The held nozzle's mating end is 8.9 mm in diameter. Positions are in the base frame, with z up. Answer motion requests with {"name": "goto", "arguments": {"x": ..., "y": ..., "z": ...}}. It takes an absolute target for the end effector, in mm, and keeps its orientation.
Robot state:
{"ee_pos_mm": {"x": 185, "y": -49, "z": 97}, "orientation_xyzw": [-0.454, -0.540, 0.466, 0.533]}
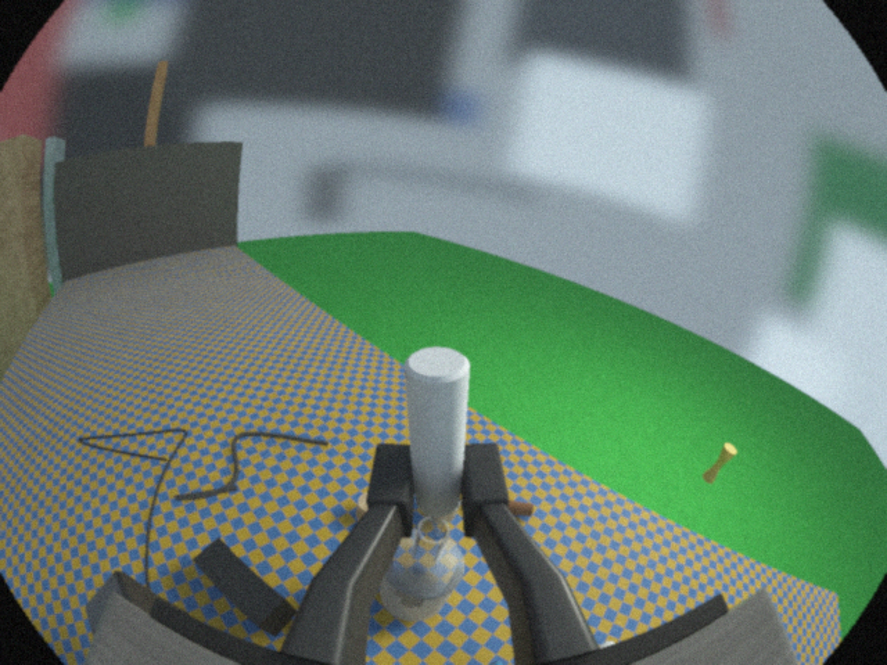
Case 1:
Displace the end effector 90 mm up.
{"name": "goto", "arguments": {"x": 185, "y": -49, "z": 187}}
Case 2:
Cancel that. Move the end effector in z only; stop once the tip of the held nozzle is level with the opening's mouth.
{"name": "goto", "arguments": {"x": 185, "y": -49, "z": 92}}
